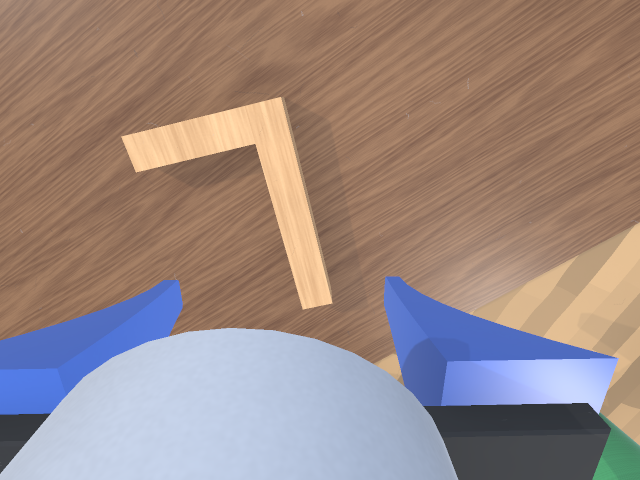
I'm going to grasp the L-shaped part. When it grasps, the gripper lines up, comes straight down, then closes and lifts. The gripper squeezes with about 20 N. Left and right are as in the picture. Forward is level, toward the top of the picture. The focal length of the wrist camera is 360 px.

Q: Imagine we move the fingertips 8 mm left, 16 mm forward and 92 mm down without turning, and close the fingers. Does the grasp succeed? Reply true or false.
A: true
